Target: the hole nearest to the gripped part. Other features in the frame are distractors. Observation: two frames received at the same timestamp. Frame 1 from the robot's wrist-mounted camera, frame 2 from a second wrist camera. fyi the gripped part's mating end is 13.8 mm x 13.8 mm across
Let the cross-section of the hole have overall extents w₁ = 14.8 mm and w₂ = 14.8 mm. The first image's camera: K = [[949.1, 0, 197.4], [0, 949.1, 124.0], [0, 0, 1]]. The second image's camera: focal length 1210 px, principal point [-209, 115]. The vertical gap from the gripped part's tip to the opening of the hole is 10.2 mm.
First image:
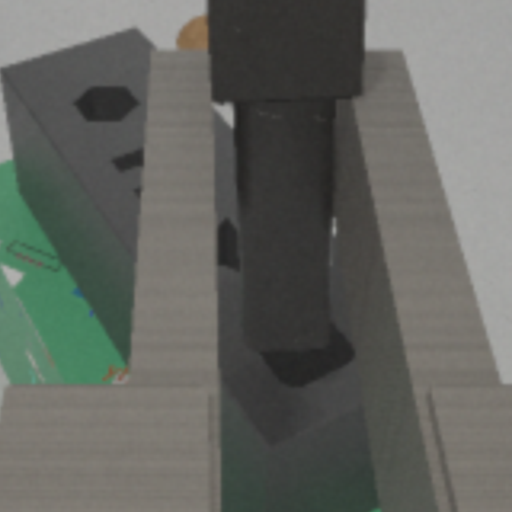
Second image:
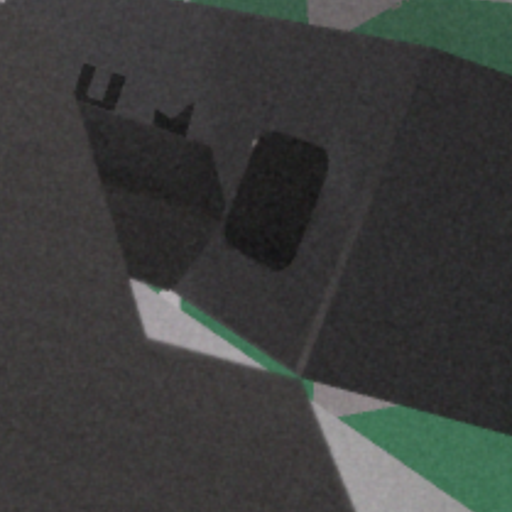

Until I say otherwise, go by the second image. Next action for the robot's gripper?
Swing the gripped part's tail end 8° towards the camera, pivoting on its tip. Roll it 30° counterclockwise, as seen from its tail end. Move the gripped part 5 mm up in the image and 1 mm away from the camera. Then push it straight in.
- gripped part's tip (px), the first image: [284, 319]
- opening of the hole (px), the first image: [301, 342]
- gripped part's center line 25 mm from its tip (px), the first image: [283, 194]
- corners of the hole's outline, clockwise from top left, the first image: [241, 329], [311, 297], [362, 355], [289, 391]
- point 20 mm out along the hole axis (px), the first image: [309, 262]
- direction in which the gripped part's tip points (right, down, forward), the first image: [0.06, 0.85, 0.52]
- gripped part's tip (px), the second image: [187, 217]
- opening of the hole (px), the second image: [272, 197]
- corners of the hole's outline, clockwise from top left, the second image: [259, 125], [334, 151], [285, 276], [216, 239]
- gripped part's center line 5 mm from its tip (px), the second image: [146, 203]
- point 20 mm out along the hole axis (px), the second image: [122, 151]
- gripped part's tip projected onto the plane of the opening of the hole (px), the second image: [262, 240]
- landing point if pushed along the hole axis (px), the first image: [281, 358]
